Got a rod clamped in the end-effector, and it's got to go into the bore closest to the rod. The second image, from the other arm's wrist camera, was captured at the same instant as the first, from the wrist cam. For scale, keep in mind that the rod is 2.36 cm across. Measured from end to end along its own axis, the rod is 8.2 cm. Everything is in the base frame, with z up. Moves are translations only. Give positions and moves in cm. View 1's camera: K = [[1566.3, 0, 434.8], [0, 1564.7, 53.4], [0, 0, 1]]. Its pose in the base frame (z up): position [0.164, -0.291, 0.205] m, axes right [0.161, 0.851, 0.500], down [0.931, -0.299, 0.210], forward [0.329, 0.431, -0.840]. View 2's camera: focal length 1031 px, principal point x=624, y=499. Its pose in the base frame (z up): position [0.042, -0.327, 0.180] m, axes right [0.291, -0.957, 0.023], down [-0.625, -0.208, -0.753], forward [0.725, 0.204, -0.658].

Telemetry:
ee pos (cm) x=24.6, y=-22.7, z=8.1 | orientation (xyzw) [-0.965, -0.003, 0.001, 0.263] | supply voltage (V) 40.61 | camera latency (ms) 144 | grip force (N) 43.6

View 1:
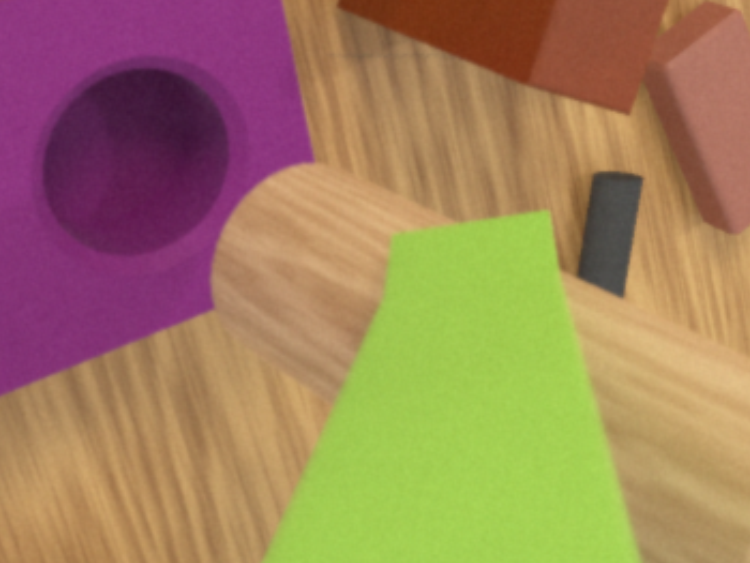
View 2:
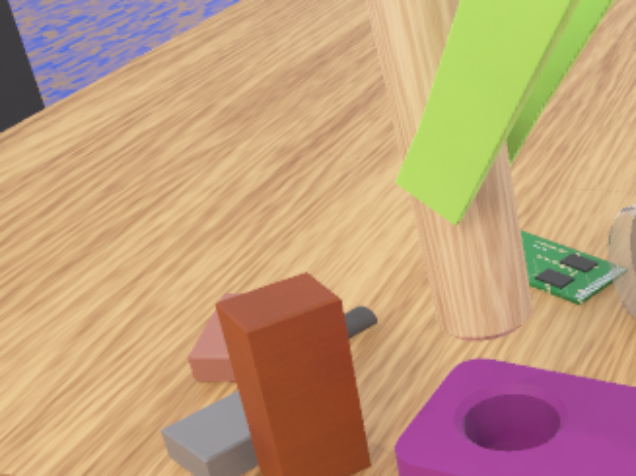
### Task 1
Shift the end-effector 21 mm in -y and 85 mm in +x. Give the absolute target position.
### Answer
x=33.1, y=-24.8, z=8.1
